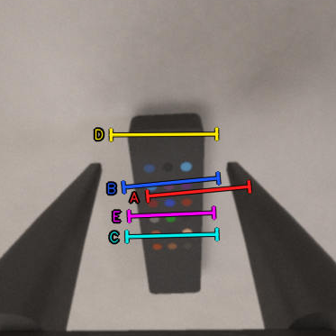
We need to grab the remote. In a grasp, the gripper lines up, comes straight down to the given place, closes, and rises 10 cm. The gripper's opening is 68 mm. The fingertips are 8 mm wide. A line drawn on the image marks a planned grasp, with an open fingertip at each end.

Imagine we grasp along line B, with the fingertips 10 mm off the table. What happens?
It's held firmly, and lifts cleanly.
